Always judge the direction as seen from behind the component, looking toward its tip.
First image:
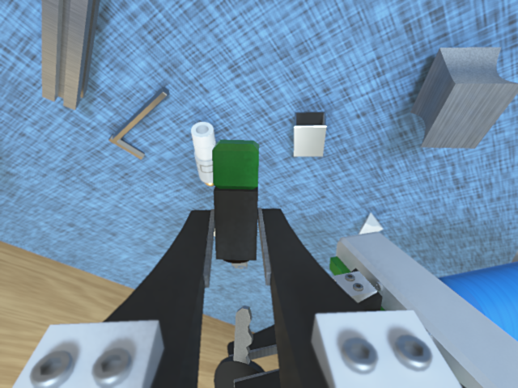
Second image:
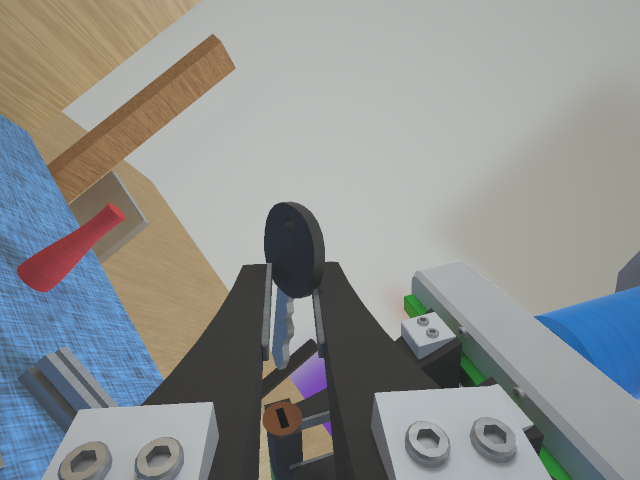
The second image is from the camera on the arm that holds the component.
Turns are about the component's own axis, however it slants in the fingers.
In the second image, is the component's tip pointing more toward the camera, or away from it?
Away
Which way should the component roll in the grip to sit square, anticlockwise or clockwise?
Clockwise
